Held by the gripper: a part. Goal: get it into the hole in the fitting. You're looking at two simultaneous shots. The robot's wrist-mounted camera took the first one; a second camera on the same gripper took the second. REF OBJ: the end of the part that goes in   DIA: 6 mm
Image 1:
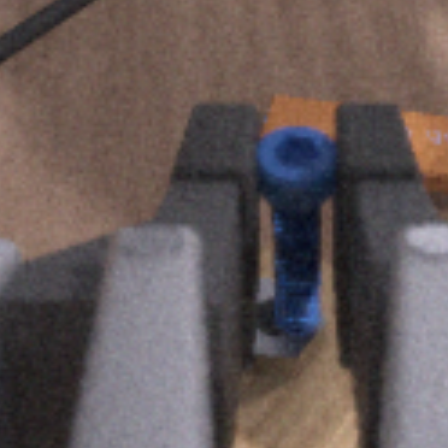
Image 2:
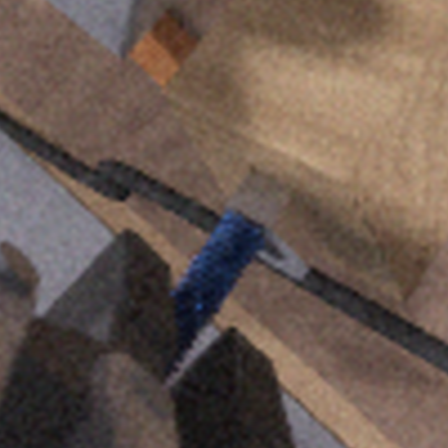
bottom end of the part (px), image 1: (297, 316)
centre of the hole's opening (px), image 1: (277, 316)
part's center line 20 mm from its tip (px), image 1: (296, 220)
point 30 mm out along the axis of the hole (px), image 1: (271, 166)
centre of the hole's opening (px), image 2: (263, 242)
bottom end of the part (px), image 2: (246, 228)
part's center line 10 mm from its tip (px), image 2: (196, 299)
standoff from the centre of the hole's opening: 0.2 mm
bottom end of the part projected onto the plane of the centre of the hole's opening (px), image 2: (247, 227)
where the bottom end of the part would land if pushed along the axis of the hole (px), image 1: (297, 317)
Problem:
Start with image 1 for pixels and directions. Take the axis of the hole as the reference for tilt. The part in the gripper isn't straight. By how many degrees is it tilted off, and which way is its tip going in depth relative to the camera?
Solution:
1.6°, tip toward the camera
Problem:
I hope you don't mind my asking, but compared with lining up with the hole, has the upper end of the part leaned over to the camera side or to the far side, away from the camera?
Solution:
Far side
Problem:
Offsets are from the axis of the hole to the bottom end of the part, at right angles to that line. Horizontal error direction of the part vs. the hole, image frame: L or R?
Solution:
R
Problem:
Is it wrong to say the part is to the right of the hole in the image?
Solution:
No
